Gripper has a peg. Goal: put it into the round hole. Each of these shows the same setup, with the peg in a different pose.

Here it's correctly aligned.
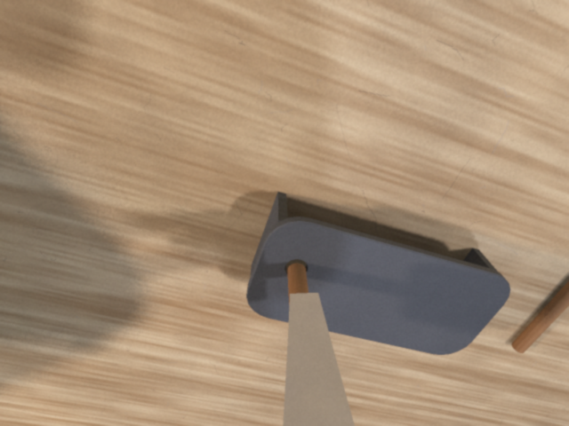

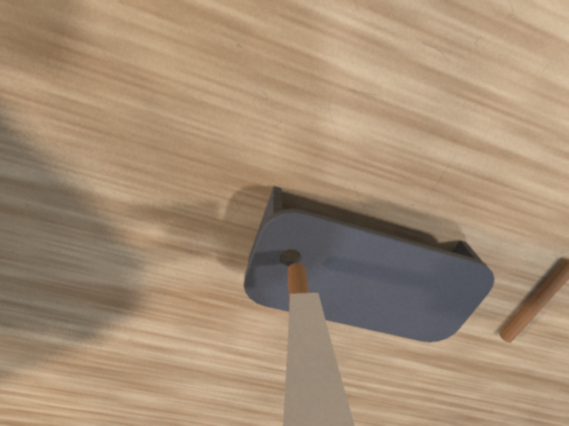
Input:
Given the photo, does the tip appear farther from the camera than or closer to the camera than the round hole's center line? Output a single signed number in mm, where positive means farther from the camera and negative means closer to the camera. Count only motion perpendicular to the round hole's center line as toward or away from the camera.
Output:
-0.9
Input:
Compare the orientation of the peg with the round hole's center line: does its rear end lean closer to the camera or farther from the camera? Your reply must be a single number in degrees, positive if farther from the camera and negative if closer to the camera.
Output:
0
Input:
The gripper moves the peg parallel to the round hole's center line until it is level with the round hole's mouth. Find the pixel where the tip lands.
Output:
(295, 255)
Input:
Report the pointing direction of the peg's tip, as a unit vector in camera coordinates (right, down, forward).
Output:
[-0.03, -0.50, 0.86]

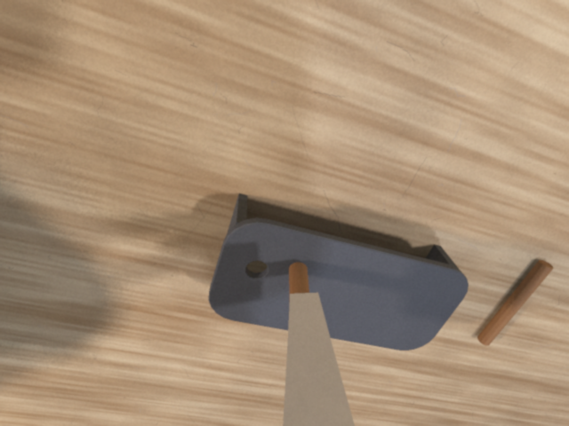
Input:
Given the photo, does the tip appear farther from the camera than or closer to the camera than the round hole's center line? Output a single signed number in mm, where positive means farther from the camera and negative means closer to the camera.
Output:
-0.1
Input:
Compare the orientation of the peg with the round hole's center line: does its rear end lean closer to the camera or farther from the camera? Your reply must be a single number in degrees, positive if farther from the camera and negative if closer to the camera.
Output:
1
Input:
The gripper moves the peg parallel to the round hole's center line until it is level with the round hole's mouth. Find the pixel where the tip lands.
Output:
(297, 265)
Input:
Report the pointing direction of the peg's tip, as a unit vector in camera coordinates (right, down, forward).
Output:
[-0.01, -0.51, 0.86]

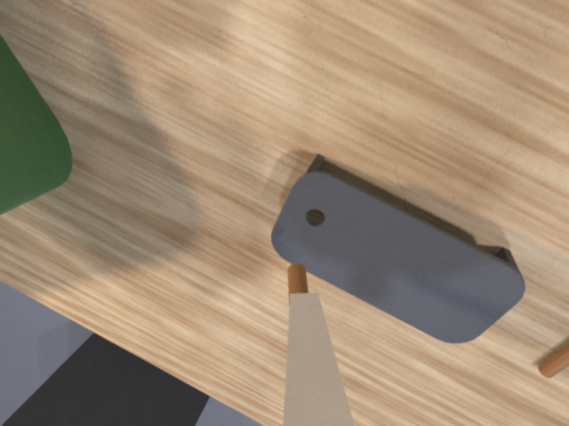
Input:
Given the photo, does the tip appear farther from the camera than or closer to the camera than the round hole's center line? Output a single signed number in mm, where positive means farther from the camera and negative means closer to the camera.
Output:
6.3
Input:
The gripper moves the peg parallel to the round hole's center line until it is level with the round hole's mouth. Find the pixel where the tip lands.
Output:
(312, 233)
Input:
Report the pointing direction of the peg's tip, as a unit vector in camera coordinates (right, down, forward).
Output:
[-0.03, -0.50, 0.86]

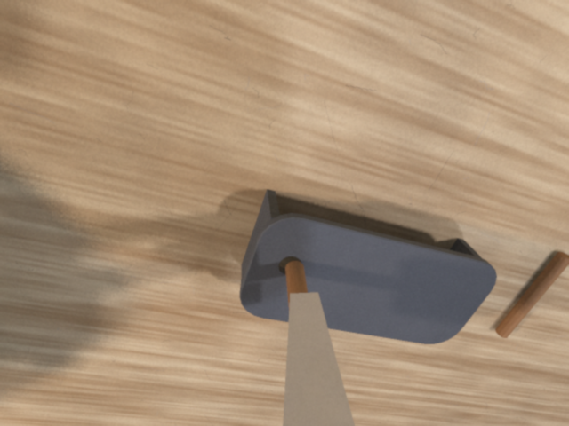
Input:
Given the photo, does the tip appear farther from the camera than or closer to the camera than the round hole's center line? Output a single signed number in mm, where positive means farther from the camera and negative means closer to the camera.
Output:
0.6
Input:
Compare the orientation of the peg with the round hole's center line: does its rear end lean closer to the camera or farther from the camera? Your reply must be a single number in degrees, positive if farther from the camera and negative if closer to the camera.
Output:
2
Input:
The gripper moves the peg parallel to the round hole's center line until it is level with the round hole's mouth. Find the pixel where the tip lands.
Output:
(294, 266)
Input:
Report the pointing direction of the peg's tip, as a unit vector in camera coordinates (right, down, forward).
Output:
[-0.06, -0.53, 0.85]

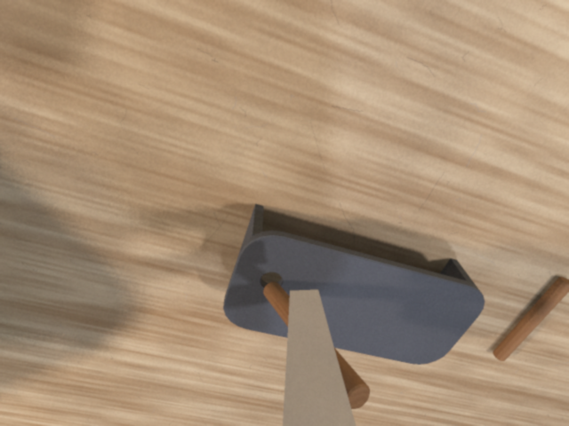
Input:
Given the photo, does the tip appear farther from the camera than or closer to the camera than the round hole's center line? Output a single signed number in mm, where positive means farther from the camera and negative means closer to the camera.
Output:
1.6
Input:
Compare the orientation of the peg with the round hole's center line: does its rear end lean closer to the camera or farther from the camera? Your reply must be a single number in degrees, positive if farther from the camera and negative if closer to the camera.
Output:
-14
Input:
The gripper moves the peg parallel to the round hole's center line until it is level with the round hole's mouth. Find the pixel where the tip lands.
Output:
(271, 285)
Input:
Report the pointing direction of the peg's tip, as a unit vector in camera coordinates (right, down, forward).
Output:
[-0.39, -0.26, 0.88]

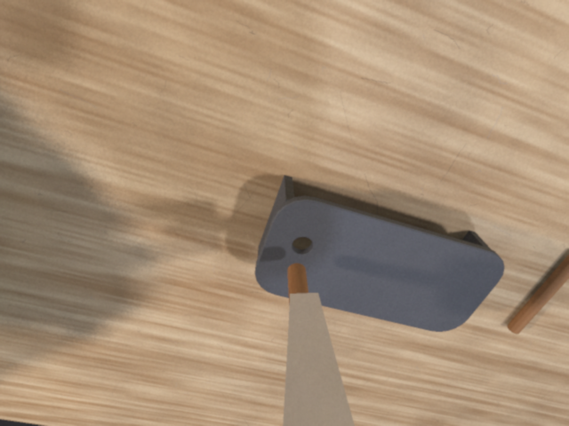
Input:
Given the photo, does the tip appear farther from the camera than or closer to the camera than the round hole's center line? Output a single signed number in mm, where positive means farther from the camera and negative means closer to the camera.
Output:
2.0
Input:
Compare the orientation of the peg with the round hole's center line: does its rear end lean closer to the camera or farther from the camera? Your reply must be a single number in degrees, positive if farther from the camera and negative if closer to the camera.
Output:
0
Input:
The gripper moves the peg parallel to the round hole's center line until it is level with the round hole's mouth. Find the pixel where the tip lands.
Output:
(295, 251)
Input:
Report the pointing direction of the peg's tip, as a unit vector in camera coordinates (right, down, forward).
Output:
[-0.03, -0.50, 0.86]
